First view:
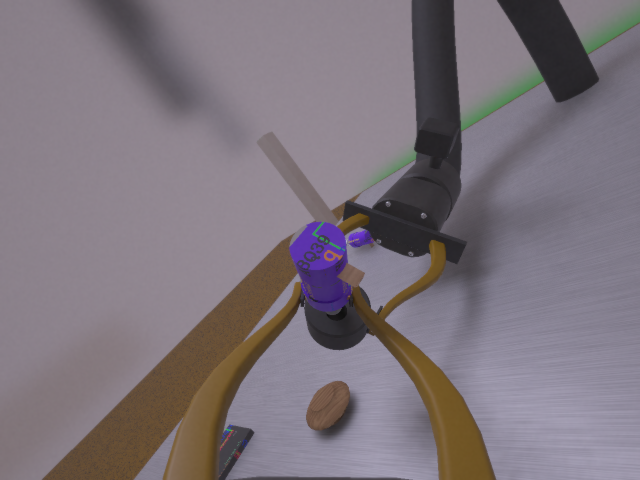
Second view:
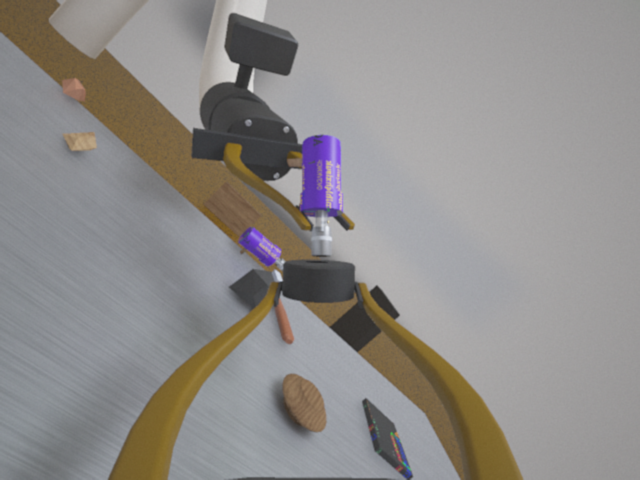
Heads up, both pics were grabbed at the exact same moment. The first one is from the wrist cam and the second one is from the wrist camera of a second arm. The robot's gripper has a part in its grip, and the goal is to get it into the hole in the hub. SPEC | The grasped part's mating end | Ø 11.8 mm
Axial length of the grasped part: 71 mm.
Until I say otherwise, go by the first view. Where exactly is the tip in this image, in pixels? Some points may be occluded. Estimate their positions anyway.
[332, 306]
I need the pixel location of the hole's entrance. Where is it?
[336, 310]
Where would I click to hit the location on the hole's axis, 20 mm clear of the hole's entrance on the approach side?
[335, 293]
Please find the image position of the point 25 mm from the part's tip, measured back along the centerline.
[328, 289]
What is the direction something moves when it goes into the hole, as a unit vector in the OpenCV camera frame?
[0.06, 0.68, 0.73]
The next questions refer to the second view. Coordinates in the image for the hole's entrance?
[316, 262]
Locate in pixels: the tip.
[321, 256]
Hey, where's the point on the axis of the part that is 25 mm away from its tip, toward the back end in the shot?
[321, 214]
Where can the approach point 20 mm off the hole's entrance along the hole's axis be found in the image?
[317, 228]
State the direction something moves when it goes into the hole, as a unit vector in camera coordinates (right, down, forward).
[-0.04, 1.00, 0.02]
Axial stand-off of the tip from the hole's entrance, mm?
3.7 mm
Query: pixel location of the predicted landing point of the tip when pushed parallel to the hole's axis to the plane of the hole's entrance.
[321, 262]
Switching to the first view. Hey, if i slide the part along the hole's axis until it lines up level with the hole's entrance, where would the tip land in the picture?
[332, 309]
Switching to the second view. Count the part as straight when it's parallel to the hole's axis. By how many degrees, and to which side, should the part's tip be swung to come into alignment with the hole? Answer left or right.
2 degrees, left
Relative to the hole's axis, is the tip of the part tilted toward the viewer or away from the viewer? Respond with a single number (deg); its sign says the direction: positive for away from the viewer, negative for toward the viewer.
-10
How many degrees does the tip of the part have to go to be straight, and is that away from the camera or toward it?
10°, away from the camera
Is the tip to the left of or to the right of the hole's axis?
Right
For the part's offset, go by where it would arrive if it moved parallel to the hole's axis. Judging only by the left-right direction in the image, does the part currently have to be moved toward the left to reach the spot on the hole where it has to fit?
Yes
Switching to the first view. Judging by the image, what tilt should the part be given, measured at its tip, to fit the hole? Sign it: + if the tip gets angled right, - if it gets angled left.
-4°
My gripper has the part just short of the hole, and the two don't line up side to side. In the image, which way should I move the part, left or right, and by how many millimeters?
Right, 2.3 mm
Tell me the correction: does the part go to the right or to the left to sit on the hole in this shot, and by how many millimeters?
To the right, 2.3 millimeters
